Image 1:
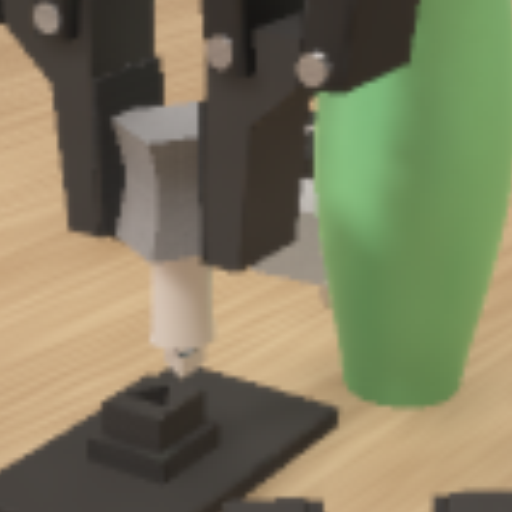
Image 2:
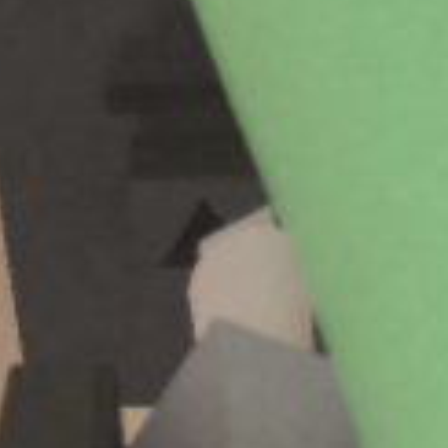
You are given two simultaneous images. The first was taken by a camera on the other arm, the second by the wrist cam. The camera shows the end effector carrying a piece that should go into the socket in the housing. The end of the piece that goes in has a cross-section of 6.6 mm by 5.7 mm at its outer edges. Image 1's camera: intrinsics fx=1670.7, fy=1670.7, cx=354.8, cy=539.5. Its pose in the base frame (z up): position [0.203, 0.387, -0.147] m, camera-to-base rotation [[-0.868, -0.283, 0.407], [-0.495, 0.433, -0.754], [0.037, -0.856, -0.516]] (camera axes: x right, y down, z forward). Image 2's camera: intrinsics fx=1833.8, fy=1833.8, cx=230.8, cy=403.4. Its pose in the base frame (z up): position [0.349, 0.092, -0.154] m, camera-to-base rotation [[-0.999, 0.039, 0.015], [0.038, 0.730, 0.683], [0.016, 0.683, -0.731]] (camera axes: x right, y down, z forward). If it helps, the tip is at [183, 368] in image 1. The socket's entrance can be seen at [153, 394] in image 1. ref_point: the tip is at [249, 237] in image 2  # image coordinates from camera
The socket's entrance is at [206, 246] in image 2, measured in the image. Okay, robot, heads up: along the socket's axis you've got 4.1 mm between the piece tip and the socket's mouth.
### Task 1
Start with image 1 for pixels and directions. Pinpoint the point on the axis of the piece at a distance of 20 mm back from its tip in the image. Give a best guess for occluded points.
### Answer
[181, 255]

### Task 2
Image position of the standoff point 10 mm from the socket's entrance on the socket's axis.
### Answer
[151, 339]

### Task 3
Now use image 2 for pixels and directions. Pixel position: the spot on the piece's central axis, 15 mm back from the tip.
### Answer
[255, 366]

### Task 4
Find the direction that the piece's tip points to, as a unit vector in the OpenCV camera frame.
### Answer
[-0.02, -0.68, 0.73]

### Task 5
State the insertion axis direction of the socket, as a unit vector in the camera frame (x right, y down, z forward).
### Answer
[-0.02, -0.68, 0.73]

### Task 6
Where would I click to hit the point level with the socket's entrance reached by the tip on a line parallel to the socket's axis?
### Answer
[248, 205]

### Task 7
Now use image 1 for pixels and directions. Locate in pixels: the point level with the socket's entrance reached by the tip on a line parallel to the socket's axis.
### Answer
[184, 391]

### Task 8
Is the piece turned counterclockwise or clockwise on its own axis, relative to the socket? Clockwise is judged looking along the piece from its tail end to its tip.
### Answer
Clockwise

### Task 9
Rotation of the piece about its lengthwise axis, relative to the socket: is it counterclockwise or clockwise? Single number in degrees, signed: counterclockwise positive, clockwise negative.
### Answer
-30

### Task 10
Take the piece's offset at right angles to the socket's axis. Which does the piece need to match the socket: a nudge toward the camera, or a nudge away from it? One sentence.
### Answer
It needs a nudge toward the camera.

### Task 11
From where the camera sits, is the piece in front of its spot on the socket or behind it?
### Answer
behind

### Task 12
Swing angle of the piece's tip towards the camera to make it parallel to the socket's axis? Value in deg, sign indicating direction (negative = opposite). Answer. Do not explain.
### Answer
0
